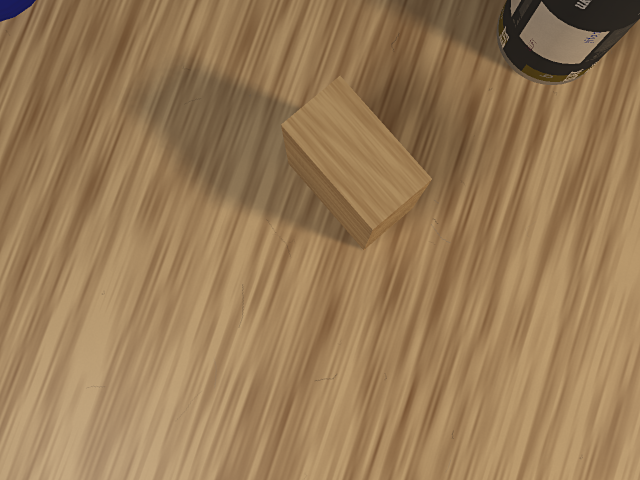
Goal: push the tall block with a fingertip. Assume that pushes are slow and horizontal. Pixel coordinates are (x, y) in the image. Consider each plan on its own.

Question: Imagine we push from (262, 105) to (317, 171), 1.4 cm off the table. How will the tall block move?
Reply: It slides, and turns counterclockwise by about 10° (seen from above).

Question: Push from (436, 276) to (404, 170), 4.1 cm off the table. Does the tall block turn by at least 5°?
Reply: Yes.
